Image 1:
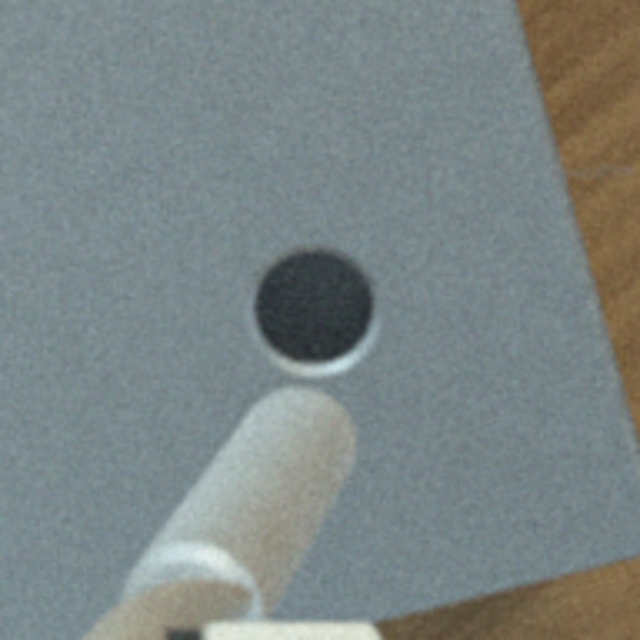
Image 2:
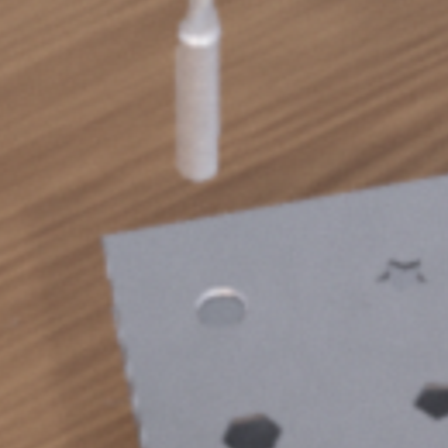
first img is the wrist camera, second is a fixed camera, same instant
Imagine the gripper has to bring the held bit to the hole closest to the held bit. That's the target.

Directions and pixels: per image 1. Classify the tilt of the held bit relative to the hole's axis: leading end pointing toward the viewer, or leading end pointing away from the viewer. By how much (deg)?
Away, 4 degrees

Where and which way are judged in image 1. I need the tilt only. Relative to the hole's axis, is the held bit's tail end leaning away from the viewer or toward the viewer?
Toward

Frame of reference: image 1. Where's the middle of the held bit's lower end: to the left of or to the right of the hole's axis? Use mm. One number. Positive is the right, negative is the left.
0.3

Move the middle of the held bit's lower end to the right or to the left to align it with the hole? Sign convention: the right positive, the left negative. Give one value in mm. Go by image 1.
-0.3

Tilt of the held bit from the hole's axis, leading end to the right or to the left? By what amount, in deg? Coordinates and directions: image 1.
Right, 7 degrees

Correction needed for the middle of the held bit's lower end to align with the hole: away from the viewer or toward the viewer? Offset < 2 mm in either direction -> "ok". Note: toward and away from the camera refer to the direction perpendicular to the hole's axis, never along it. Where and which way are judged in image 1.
Away
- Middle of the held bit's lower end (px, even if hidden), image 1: (300, 441)
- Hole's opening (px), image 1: (313, 311)
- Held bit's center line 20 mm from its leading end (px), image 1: (245, 528)
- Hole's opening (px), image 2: (221, 307)
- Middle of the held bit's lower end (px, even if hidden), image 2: (197, 168)
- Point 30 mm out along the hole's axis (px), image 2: (207, 193)
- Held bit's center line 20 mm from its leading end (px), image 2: (198, 92)
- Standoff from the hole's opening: 38.8 mm
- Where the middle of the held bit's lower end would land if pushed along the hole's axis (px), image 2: (216, 317)
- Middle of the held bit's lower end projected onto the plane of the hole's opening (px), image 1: (321, 277)
